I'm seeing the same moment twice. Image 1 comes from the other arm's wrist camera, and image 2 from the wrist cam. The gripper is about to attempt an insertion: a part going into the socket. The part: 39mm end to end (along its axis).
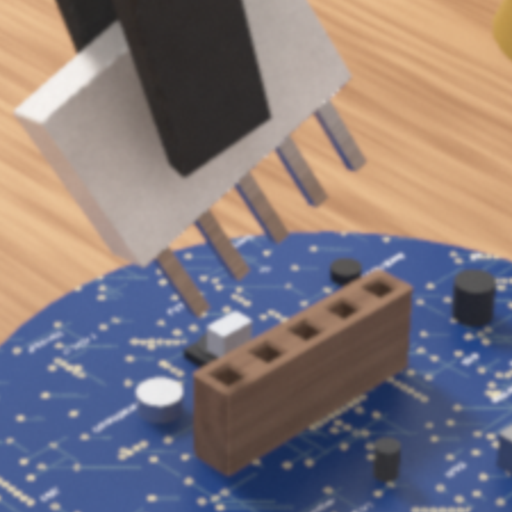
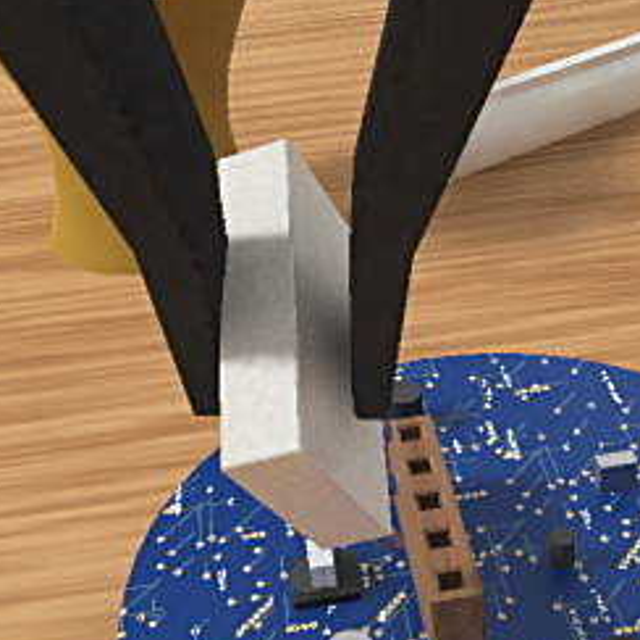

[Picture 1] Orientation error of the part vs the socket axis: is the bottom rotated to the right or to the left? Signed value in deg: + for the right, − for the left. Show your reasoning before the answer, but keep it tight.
Bottom at (279, 237)
10 mm back along its center line: (245, 184)
If it were straight, that would be at (280, 176)
The difference has a component of 35.0 px to the left
At about 7.09 px/mm, that's 35.0 / 7.09 = 4.9 mm
Its tail end leans asin(4.9 / 10) = 29° that way, so its bottom points to the right
Answer: 29

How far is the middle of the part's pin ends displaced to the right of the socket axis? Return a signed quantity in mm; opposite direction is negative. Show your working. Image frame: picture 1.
Bottom at (279, 237), socket at (306, 329)
Gap along the axis ≈ 13.1 mm
Pushed straight in, it lands at (278, 313)
Its miss has a component of 27.9 px to the left
Scale that way ≈ 6.81 px/mm
Offset = 27.9 / 6.81 = 4.1 mm
Answer: -4.1

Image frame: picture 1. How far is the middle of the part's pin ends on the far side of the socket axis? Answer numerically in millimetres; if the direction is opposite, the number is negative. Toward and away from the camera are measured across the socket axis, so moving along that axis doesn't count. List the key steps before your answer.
Picture 1: bottom at (279, 237), socket at (306, 329)
Picture 2: bottom at (384, 435), socket at (429, 499)
Let g be the gap along the axis, d the offset away from picture 1's camera, and s the offset to the right in picture 1
s ≈ -4.1 mm
In picture 1 it looks 13.0 mm out along the axis: 0.83 g + 0.56 d = 13.0
In picture 2 it looks -5.7 mm across the axis (right is positive): -0.78 d + 0.63 s = -5.7
Solving: g = 13.0 mm, d = 4.0 mm
Answer: 4.0

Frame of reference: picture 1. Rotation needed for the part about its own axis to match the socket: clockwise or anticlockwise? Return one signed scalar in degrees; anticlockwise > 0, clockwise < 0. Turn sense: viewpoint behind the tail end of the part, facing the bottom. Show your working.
Across its bottom, its midline runs from (194, 316) to (363, 160)
Matched to the socket, that would run from (205, 320) to (351, 158)
So it's rolled about 9° clockwise
Answer: 9

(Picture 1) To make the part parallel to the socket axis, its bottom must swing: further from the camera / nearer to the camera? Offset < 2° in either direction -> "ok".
ok
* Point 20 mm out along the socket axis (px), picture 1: (309, 211)
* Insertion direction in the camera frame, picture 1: [-0.03, 0.78, 0.63]
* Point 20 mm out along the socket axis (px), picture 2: (421, 389)
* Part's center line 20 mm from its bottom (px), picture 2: (326, 370)
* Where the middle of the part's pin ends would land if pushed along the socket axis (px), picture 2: (391, 505)
